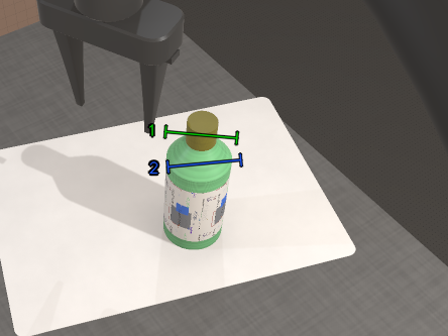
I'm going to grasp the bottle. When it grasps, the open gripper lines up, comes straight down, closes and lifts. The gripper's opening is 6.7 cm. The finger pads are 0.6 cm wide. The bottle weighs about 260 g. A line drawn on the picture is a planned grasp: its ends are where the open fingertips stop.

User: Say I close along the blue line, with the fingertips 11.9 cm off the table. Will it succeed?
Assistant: No
